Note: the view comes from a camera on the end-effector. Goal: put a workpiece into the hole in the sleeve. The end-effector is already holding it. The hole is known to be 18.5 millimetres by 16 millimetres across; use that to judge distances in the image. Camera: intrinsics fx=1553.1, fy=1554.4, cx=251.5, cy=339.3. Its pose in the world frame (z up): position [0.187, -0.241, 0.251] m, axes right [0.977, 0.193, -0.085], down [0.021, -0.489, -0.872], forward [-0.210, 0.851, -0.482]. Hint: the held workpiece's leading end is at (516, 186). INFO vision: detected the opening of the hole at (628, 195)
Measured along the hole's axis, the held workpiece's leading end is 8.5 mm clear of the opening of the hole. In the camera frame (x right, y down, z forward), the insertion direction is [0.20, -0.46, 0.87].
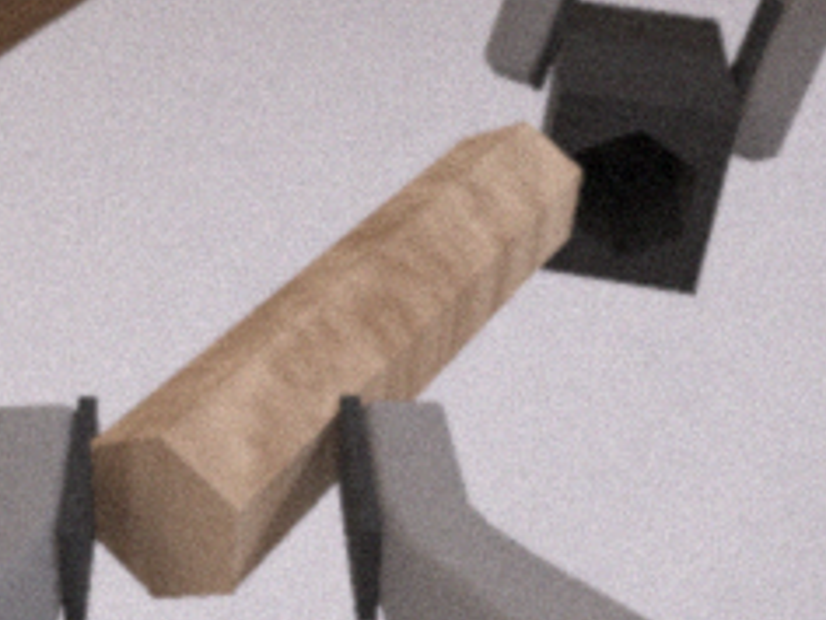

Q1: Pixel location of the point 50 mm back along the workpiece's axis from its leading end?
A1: (326, 363)
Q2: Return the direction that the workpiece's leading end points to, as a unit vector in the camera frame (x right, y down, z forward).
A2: [0.51, -0.43, 0.74]
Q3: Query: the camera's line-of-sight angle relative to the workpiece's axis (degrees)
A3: 31 degrees
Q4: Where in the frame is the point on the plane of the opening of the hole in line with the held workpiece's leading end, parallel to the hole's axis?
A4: (519, 162)
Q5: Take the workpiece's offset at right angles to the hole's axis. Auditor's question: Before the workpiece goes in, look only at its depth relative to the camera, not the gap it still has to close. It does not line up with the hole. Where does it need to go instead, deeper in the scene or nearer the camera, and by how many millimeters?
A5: Deeper in the scene, 4.3 mm
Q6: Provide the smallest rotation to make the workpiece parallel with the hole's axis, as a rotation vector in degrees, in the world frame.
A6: [0, 1, 19]
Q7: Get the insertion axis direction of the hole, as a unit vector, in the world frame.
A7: [0.00, 1.00, -0.03]
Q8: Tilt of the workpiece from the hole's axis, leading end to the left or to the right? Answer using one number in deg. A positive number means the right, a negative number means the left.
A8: +19
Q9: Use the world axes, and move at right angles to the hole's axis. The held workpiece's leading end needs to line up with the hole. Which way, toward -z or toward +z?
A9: -z
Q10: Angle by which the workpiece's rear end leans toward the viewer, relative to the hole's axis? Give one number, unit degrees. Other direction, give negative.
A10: -1
